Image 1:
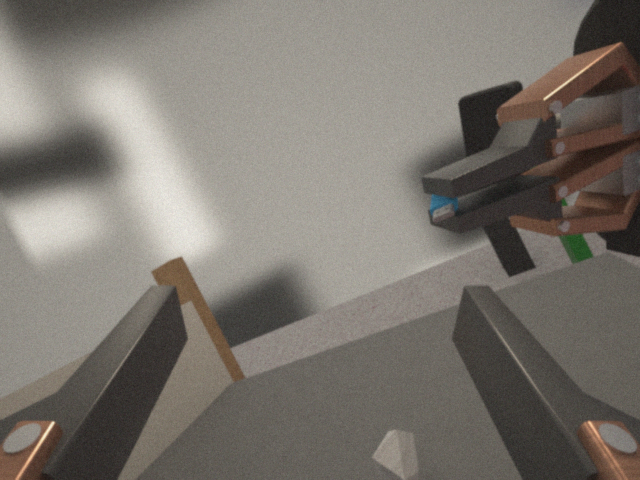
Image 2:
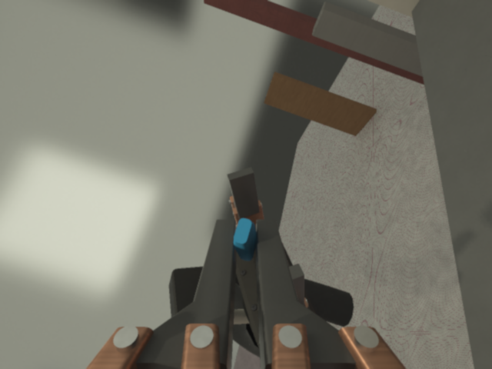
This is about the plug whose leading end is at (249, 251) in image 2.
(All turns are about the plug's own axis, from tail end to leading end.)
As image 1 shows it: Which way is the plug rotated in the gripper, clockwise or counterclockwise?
counterclockwise
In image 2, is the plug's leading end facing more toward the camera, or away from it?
away
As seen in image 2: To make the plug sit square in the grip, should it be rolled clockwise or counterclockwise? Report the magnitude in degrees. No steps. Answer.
counterclockwise, 17°
